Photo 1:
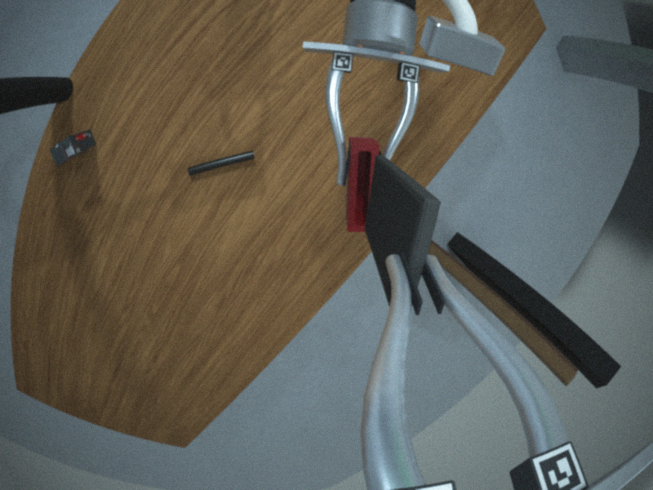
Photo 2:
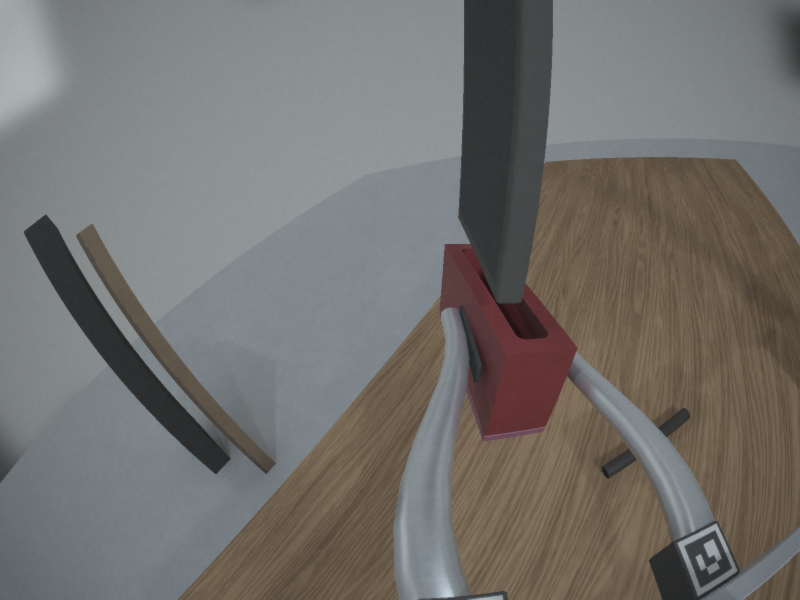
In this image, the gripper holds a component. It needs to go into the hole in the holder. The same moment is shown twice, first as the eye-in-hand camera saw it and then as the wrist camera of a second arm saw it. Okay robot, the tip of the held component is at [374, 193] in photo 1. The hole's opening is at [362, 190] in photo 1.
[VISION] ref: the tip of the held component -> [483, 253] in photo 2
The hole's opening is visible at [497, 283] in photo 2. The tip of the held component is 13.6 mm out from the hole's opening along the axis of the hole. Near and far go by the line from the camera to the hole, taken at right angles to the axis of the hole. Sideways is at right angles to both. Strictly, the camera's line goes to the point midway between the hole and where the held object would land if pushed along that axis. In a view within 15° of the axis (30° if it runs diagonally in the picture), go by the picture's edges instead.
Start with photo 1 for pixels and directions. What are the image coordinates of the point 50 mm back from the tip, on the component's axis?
[385, 214]

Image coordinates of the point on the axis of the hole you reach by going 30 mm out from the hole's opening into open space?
[366, 201]

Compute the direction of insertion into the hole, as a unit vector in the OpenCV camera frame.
[0.02, -0.50, 0.87]

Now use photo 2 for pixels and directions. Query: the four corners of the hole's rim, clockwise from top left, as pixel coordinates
[460, 248], [483, 248], [551, 337], [518, 340]

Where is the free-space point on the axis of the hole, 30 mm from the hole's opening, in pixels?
[508, 209]

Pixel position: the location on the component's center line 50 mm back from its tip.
[494, 113]

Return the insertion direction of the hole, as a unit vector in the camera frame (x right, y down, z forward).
[-0.01, 0.86, 0.50]

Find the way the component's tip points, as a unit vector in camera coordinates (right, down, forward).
[0.01, 0.83, 0.55]

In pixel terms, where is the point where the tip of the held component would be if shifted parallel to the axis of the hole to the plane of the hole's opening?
[478, 285]

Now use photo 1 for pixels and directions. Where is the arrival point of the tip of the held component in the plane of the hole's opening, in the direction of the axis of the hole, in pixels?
[372, 188]

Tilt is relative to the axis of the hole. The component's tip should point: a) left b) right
b

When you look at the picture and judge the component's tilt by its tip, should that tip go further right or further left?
The tip should go further right.

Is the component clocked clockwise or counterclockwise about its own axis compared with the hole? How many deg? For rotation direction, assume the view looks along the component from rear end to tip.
clockwise, 5 degrees

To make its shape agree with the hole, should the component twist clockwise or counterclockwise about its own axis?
counterclockwise

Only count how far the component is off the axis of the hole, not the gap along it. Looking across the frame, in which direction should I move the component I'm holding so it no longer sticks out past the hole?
To the left.

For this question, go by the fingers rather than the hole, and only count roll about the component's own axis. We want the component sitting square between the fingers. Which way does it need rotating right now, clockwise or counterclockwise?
It needs rotating counterclockwise, by 5°.

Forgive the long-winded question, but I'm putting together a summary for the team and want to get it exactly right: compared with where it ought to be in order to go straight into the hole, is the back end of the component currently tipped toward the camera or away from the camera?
Toward
